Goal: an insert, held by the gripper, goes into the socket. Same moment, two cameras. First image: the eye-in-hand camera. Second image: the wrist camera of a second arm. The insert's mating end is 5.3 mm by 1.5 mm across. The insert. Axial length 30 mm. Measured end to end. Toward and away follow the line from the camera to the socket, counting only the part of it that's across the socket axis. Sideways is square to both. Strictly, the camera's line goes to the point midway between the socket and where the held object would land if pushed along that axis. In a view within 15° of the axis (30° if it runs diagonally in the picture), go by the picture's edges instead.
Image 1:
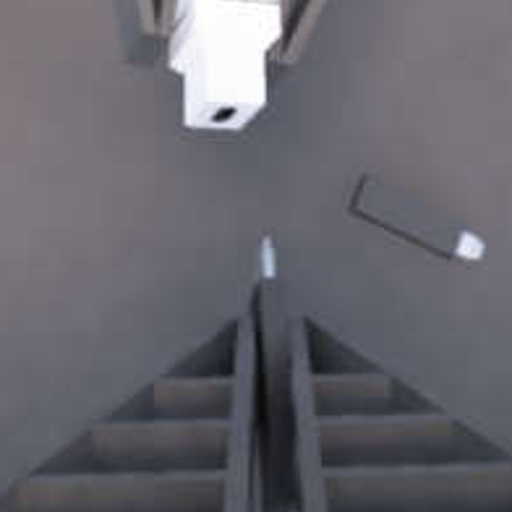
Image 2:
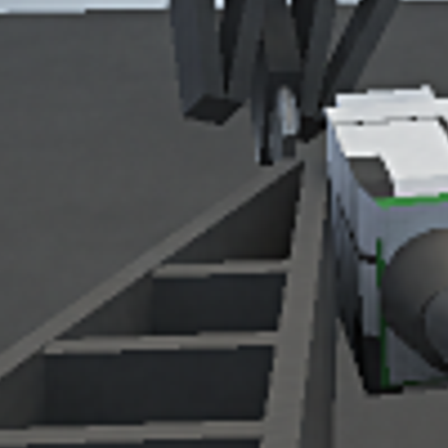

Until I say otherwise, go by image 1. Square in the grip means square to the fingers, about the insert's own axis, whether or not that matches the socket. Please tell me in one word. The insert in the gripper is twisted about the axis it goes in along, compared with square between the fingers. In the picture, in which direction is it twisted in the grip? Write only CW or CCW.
CW

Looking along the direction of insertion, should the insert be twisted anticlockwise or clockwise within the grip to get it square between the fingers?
anticlockwise

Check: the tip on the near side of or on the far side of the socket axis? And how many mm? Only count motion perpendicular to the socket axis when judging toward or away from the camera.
4.6 mm to the far side

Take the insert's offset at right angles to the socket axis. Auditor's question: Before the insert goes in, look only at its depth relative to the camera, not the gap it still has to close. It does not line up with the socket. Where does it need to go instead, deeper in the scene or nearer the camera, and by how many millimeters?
Nearer the camera, 4.6 mm

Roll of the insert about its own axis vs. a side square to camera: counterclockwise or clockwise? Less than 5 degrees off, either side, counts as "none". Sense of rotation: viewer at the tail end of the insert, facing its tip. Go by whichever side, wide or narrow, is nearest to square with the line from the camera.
Clockwise

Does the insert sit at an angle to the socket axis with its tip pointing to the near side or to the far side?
Far side

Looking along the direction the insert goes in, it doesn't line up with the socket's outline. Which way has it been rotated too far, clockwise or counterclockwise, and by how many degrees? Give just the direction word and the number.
counterclockwise 7
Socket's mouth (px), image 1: [223, 114]
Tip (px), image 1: [263, 244]
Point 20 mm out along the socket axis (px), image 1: [226, 290]
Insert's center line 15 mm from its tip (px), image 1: [271, 372]
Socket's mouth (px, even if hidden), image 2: [385, 163]
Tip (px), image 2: [288, 153]
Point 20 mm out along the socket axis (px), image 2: [347, 83]
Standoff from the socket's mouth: 14.1 mm
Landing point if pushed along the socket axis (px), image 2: [309, 216]
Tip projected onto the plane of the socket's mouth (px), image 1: [260, 125]

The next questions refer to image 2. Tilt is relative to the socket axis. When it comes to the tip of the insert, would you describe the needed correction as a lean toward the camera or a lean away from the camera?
Toward

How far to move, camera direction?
1.4 mm toward the camera.
